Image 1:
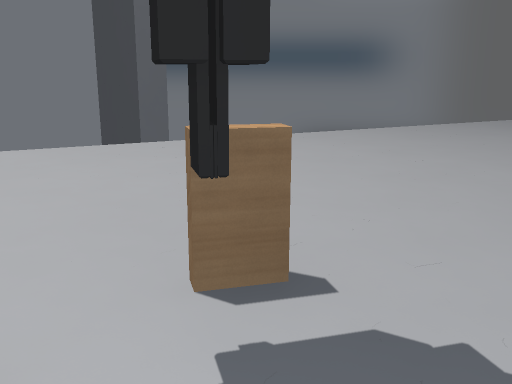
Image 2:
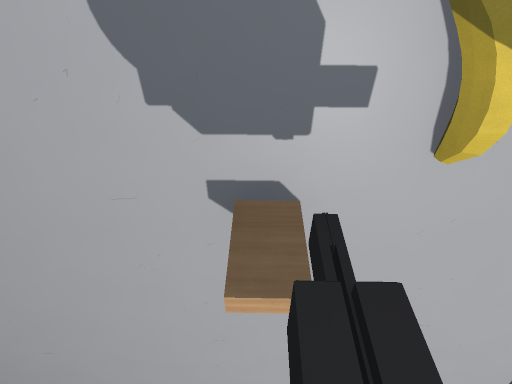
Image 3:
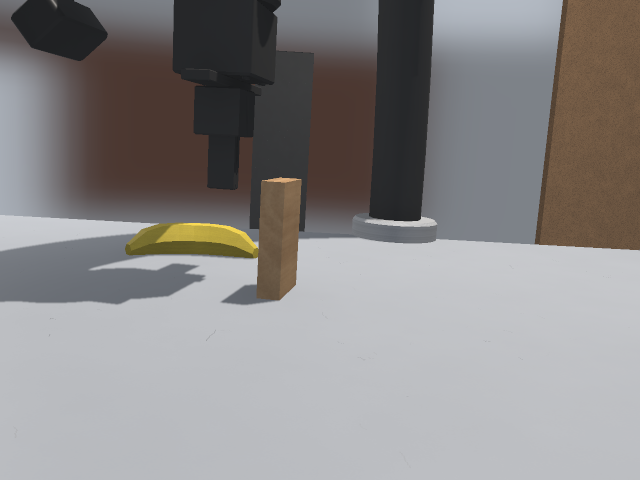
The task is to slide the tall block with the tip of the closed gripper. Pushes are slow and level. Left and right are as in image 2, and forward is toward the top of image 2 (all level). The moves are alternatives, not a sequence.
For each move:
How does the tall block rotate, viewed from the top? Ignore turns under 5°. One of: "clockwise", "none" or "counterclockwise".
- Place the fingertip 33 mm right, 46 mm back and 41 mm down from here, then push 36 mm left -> none
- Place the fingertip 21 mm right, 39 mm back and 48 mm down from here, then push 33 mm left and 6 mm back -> none
